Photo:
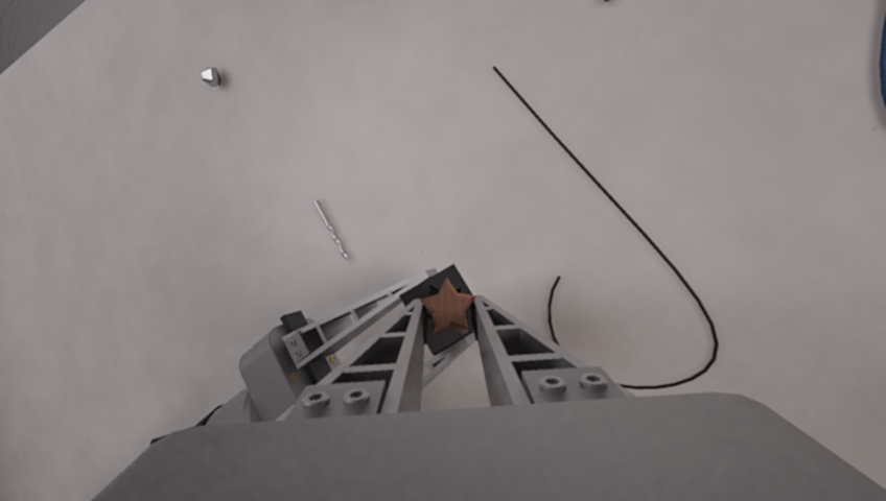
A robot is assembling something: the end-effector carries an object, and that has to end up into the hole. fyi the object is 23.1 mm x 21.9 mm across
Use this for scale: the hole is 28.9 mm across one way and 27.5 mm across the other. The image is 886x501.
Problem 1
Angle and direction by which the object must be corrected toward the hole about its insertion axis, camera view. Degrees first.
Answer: 27° counterclockwise
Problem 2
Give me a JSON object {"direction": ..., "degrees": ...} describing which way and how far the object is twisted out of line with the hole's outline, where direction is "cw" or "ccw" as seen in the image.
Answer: {"direction": "cw", "degrees": 27}
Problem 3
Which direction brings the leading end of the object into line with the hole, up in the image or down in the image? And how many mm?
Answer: 5.7 mm up
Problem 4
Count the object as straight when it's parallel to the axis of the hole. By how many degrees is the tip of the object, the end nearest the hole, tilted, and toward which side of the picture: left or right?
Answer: 2° to the right
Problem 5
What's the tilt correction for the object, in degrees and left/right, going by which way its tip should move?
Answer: 2° left
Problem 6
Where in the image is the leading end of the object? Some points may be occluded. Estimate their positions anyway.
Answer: (449, 317)
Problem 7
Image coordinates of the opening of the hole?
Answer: (443, 307)
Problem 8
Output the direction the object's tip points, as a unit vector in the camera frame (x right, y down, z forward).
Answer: [0.02, 0.23, 0.97]
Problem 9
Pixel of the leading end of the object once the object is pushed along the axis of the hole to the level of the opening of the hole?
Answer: (449, 318)
